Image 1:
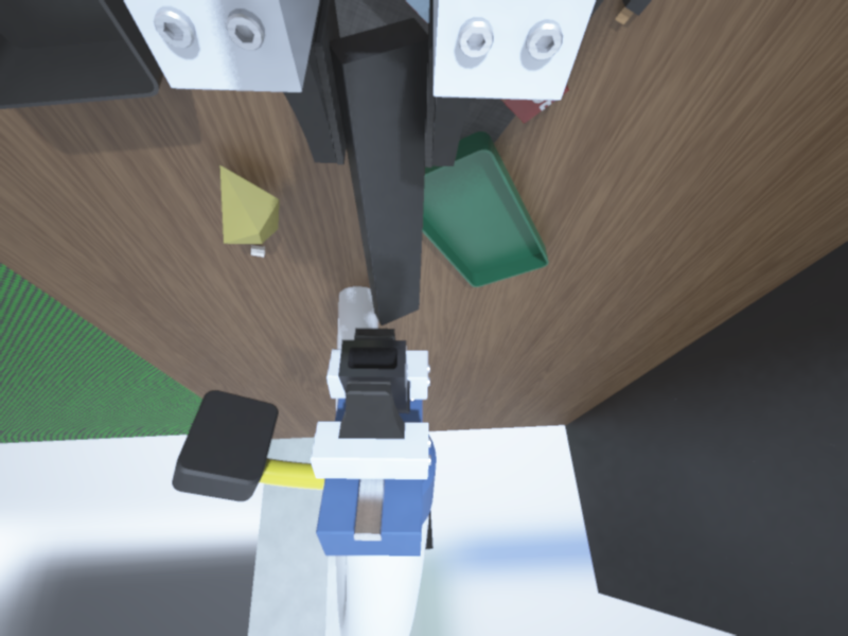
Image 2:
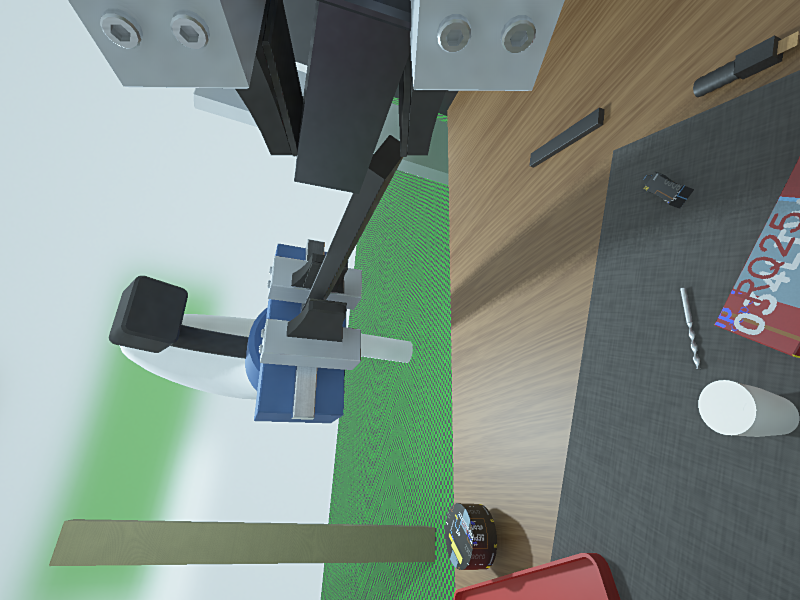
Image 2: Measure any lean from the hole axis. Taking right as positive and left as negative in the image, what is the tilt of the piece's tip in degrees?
3°
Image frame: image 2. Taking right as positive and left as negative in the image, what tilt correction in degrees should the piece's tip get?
-3°
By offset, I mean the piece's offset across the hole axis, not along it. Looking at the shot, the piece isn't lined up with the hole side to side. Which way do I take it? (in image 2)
Left
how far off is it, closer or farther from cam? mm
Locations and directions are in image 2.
farther, 11.8 mm
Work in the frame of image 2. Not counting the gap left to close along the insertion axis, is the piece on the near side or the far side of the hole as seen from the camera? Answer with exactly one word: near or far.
far
